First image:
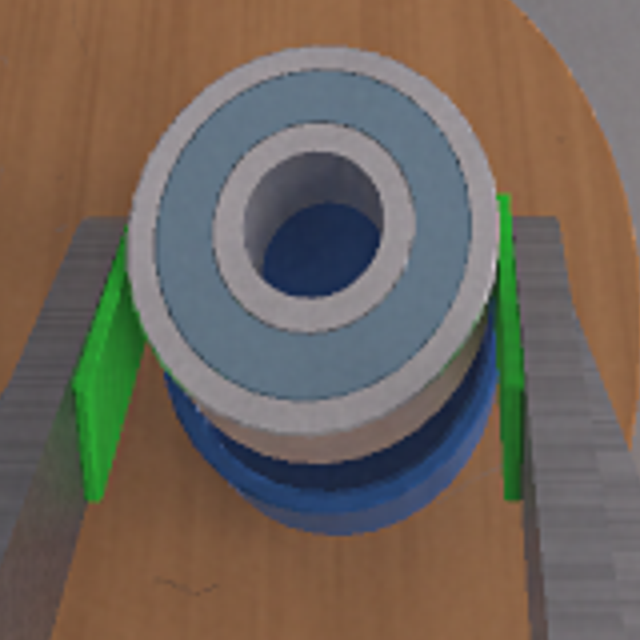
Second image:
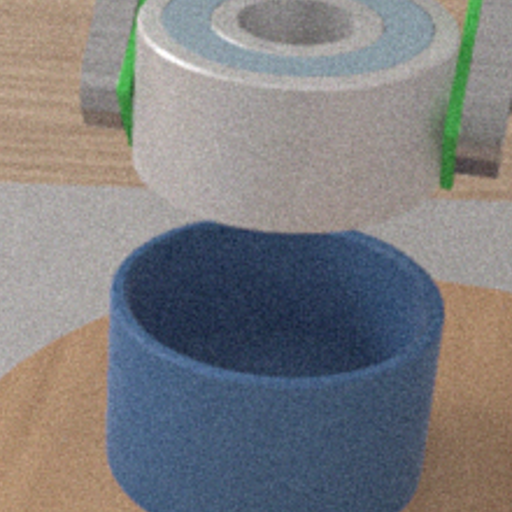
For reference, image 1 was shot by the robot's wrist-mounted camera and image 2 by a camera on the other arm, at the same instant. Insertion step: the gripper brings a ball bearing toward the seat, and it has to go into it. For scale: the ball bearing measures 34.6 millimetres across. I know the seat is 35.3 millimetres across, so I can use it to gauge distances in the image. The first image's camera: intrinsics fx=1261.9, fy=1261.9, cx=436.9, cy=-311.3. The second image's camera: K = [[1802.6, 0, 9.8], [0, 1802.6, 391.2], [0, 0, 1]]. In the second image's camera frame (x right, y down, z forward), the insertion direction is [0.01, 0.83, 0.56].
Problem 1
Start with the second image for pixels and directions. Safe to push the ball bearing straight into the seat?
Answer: Yes. It's lined up and straight, so guide it straight in.
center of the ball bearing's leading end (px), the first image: (325, 268)
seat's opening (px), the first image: (333, 308)
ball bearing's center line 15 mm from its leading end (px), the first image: (314, 227)
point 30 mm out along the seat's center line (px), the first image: (313, 234)
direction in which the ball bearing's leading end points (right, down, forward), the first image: [0.00, 0.62, 0.79]
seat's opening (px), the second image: (276, 292)
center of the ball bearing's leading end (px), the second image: (285, 159)
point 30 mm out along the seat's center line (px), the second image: (297, 57)
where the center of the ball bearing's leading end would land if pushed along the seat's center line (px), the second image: (273, 292)
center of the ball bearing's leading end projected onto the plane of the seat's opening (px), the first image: (336, 308)

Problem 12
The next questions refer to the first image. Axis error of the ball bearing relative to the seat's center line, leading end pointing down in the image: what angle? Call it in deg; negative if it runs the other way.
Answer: 0

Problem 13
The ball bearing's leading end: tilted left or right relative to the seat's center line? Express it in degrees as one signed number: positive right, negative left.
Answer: 0

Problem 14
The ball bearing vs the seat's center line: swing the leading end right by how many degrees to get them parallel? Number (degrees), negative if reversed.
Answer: 0
